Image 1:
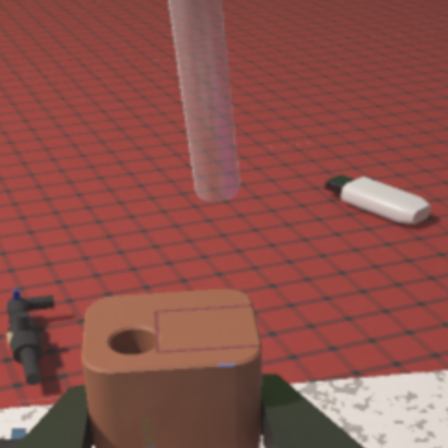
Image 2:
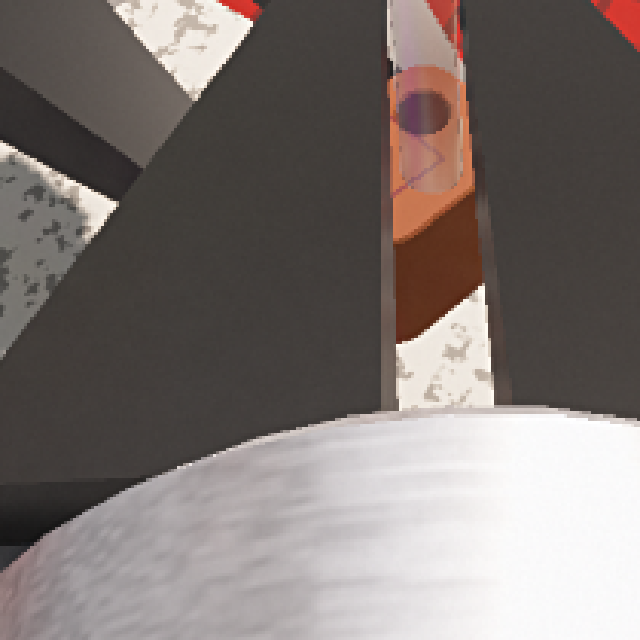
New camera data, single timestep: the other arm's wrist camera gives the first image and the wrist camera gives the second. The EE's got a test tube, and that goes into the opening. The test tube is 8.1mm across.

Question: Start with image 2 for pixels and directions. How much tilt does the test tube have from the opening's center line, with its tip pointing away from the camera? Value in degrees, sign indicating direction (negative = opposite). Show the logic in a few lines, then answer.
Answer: If it were straight, the test tube would be seen about 40° from end-on
It's seen about 49° from end-on
Its tail end leans 49 - 40 = 9° farther from the camera, so its tip points closer to the camera
=> -9

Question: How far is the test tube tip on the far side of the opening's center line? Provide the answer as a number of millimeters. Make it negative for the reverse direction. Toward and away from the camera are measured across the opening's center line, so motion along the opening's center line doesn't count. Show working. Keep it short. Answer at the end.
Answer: Image 2: tip at (432, 174), opening at (422, 112)
Image 1: tip at (218, 191), opening at (133, 339)
Let g be the gap along the axis, d the offset away from image 2's camera, and s the offset to the right in image 2
s ≈ 0.9 mm
In image 2 it looks -8.2 mm out along the axis: 0.68 g + 0.74 d = -8.2
In image 1 it looks 25.7 mm out along the axis: 0.84 g - 0.4 d + 0.37 s = 25.7
Solving: g = 17.3 mm, d = -27.0 mm
=> -27.0
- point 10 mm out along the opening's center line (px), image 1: (129, 290)
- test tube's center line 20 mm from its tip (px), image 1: (205, 86)
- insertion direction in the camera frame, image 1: [0.08, 0.80, 0.60]
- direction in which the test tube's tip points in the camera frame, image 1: [0.18, 0.71, 0.68]
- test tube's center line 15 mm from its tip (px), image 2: (427, 83)
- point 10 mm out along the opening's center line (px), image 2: (419, 66)
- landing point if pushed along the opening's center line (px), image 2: (437, 256)
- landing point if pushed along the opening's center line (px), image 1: (219, 274)
